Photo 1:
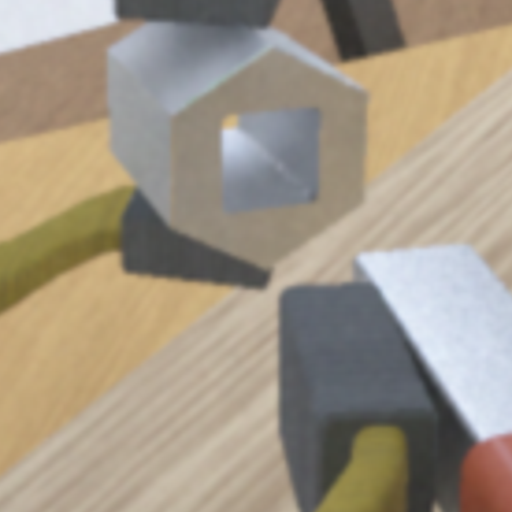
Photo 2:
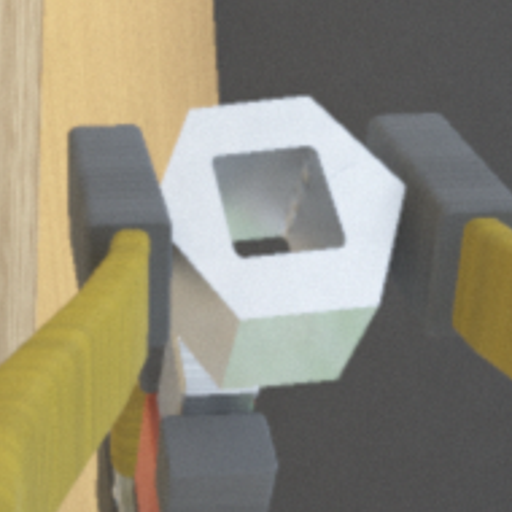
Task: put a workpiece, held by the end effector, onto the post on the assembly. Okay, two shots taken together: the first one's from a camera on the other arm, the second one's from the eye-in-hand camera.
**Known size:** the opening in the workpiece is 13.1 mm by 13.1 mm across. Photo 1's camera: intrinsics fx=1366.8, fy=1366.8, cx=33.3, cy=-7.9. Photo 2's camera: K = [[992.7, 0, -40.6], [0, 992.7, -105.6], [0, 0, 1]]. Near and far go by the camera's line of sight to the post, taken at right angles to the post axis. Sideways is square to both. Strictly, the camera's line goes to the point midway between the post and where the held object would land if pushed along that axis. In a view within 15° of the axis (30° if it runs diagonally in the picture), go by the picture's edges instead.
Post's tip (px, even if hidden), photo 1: (407, 299)
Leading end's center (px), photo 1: (271, 160)
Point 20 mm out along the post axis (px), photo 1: (345, 211)
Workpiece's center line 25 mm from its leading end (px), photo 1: (203, 98)
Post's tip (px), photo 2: (213, 351)
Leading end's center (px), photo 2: (252, 285)
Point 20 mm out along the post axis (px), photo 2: (226, 293)
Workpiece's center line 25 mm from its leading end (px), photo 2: (273, 210)
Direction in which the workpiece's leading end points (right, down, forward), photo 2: [0.12, 0.66, 0.74]
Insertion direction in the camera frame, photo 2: [0.07, 0.75, 0.66]
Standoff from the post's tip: 33 mm
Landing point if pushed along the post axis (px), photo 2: (227, 384)
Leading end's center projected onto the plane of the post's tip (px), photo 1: (357, 294)
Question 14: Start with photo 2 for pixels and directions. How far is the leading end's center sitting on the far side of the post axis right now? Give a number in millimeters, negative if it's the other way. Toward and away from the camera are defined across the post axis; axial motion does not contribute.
-4
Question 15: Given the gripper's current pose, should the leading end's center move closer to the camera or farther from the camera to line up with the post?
Farther
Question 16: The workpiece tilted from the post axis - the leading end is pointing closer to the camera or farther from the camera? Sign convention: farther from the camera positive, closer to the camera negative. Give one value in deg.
8
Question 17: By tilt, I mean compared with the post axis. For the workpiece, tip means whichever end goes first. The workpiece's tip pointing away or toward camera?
away
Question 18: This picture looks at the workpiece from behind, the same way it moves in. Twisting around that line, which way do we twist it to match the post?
Clockwise.
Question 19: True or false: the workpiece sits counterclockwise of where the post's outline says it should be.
True.
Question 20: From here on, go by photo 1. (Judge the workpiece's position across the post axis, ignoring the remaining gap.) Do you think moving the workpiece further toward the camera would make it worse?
Yes
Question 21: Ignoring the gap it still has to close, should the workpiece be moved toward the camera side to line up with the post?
No
